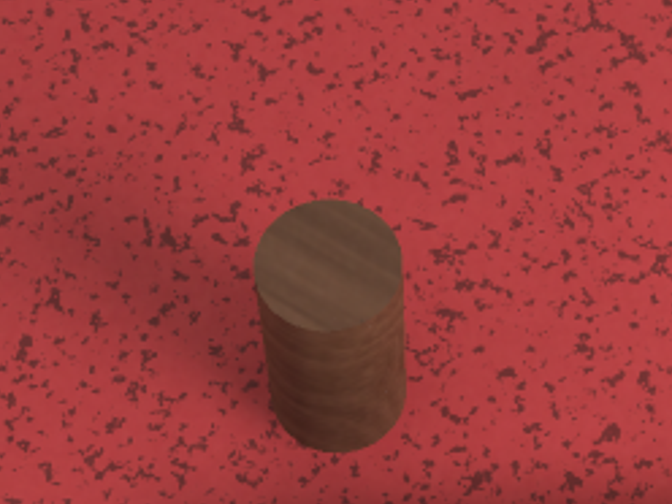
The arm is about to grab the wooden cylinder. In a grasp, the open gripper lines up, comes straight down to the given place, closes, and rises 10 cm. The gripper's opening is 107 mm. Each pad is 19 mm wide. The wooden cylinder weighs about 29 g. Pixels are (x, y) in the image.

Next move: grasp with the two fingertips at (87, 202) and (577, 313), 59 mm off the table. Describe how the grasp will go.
It's held firmly, and lifts cleanly.
